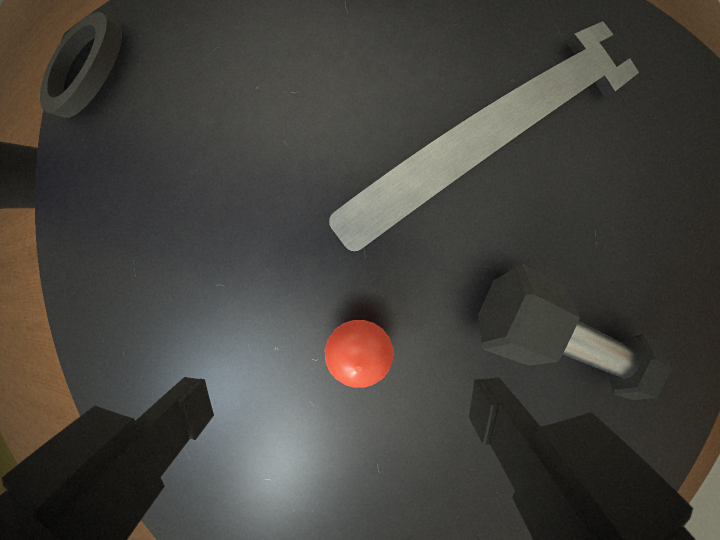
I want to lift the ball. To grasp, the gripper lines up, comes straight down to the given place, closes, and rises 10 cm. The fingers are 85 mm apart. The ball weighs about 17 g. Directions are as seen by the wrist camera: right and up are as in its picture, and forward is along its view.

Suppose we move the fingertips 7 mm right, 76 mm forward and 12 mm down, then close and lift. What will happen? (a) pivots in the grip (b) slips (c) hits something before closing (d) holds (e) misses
d

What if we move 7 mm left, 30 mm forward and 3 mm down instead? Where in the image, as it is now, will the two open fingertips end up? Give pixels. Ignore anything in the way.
(227, 376) and (429, 378)

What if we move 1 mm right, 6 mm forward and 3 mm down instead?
(219, 398) and (466, 399)

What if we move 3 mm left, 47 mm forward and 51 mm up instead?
(245, 252) and (431, 247)

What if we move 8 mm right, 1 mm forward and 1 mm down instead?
(233, 403) and (493, 399)
